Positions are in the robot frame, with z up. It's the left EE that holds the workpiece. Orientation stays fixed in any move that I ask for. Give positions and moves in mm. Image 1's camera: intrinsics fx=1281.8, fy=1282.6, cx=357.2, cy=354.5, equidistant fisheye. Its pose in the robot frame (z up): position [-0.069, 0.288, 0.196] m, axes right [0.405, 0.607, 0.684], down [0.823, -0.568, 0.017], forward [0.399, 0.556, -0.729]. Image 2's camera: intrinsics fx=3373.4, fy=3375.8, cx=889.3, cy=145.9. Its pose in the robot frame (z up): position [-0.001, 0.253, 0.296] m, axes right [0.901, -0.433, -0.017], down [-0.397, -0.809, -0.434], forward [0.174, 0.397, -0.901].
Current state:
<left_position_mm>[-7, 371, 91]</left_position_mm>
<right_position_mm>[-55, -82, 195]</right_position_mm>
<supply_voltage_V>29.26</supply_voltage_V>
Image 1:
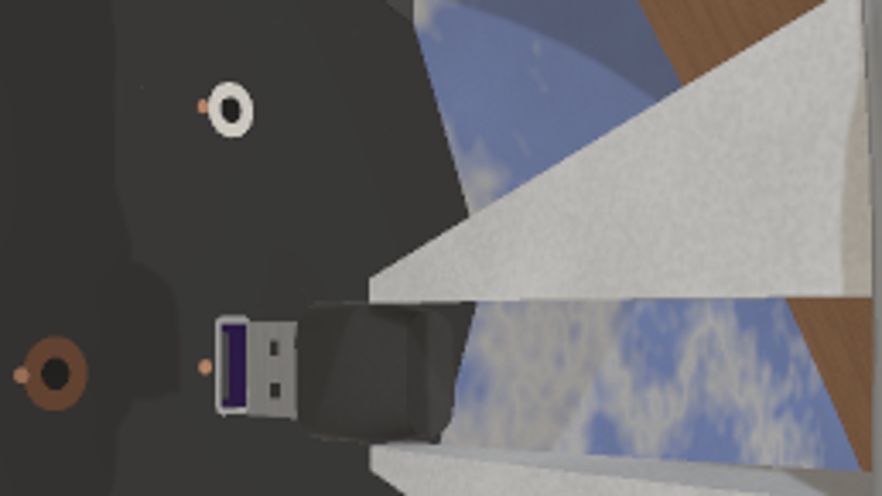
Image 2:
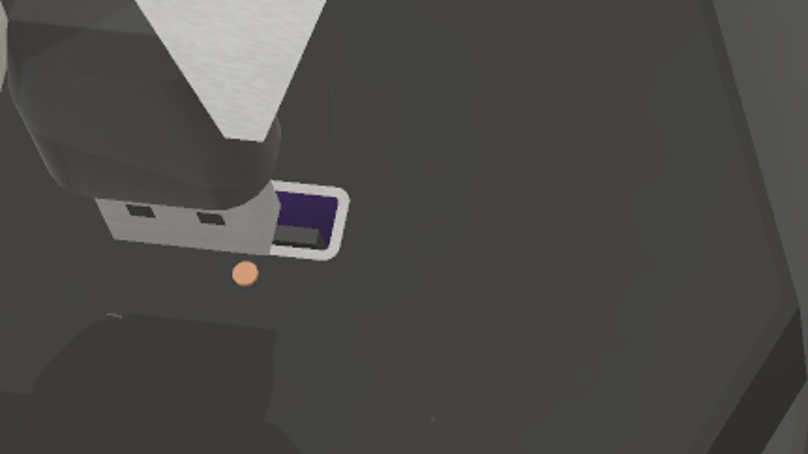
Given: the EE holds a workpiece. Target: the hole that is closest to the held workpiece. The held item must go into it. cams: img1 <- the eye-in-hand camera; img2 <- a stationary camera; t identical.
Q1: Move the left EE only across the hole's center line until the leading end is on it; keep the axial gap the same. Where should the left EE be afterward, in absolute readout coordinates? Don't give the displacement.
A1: [-3, 377, 91]
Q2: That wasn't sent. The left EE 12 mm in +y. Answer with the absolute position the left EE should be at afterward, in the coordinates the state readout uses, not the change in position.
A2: [-7, 383, 91]
